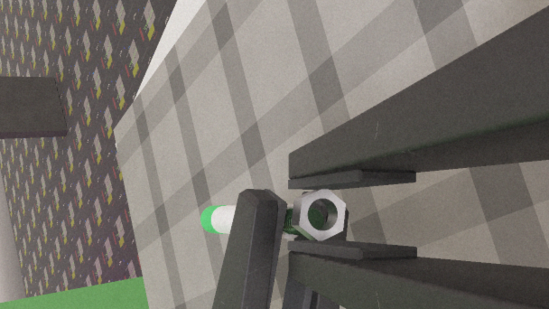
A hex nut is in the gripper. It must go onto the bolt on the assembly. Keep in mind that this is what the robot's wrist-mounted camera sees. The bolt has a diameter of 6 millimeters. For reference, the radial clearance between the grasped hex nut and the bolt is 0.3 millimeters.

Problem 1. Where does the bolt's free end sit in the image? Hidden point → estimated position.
[312, 221]

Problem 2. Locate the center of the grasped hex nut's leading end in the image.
[313, 214]

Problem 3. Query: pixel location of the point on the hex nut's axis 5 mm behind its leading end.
[322, 214]

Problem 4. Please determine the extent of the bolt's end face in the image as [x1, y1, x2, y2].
[300, 208, 324, 235]

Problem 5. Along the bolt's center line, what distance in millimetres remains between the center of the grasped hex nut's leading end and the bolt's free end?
0.6 mm

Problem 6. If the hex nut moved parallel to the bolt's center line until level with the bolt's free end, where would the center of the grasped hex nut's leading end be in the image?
[312, 214]

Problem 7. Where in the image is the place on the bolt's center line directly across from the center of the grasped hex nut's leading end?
[313, 221]

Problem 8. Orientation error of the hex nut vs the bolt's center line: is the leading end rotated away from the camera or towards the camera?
Away

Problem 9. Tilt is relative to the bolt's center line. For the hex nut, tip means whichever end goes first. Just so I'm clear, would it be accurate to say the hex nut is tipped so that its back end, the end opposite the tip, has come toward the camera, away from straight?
Yes

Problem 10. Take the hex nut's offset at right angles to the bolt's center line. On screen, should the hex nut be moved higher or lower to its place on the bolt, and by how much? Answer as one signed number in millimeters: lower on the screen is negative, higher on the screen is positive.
-1.6 mm

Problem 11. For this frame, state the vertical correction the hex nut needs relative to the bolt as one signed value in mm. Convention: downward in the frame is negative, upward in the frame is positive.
-1.6 mm

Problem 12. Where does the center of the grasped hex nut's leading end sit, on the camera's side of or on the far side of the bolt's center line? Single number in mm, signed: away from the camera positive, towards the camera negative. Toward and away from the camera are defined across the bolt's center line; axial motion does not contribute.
-0.1
